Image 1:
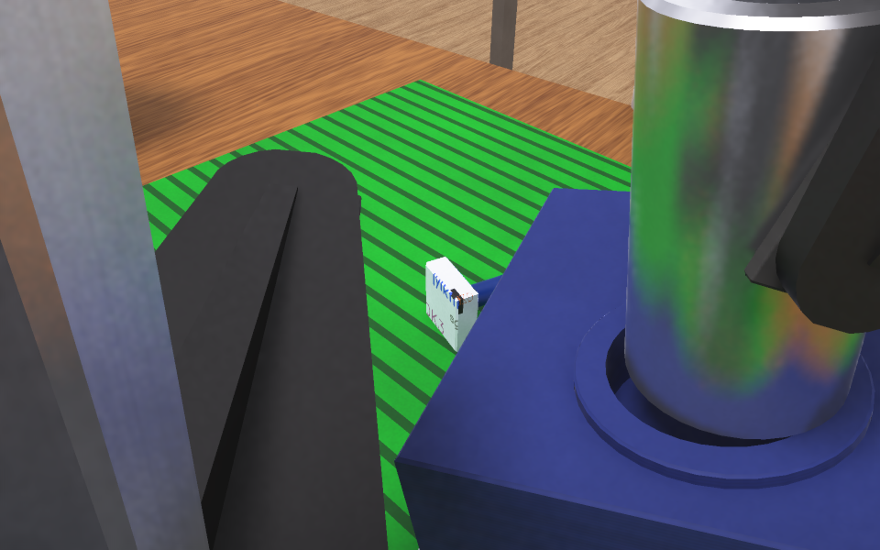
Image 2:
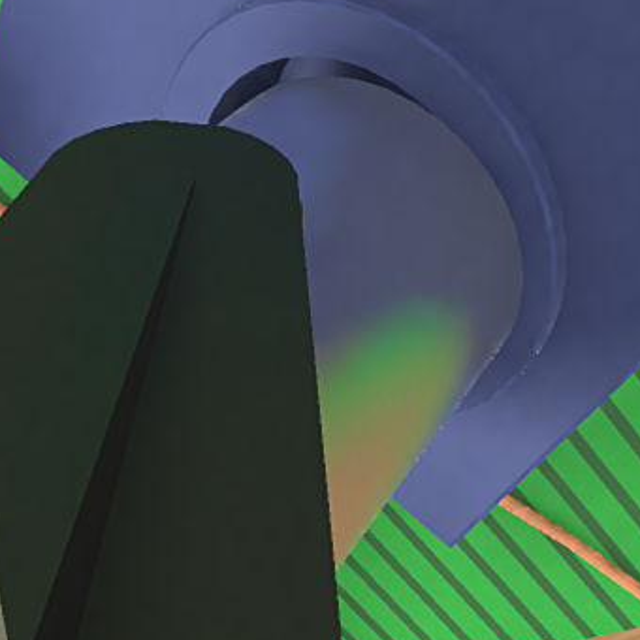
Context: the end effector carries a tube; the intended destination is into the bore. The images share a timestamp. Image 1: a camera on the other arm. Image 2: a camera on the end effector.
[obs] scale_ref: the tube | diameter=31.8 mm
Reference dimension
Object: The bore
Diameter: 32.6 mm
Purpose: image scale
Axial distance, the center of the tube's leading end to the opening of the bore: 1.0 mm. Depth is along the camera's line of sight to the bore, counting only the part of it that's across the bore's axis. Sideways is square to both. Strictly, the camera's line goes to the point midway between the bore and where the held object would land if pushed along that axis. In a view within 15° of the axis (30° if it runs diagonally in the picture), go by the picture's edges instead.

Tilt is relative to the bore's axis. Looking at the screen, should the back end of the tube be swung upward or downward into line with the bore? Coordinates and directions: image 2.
upward
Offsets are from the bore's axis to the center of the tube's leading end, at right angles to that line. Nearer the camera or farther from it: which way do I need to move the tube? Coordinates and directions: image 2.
Farther from it.
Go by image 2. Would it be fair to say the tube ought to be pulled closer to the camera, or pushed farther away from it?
pushed
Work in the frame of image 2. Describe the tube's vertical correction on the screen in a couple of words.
Move it up
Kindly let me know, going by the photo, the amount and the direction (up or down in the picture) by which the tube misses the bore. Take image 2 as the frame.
Down, 2.1 mm
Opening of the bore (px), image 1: [714, 366]
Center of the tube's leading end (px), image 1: [732, 359]
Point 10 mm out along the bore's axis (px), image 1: [717, 314]
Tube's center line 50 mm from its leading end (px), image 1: [782, 28]
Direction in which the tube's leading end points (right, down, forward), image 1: [0.12, 0.81, 0.57]
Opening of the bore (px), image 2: [343, 228]
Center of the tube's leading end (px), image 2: [362, 242]
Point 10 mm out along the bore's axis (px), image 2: [283, 277]
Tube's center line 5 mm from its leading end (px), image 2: [335, 269]
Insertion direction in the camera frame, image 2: [0.47, -0.53, 0.71]
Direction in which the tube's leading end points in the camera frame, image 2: [0.43, -0.57, 0.70]
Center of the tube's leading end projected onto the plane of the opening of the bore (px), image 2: [367, 237]
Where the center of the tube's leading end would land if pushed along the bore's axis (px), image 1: [731, 363]
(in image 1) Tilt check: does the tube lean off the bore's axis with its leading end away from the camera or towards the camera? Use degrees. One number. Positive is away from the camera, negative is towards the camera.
1
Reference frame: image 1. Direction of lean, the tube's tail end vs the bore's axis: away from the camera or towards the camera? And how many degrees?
Towards, 1 deg
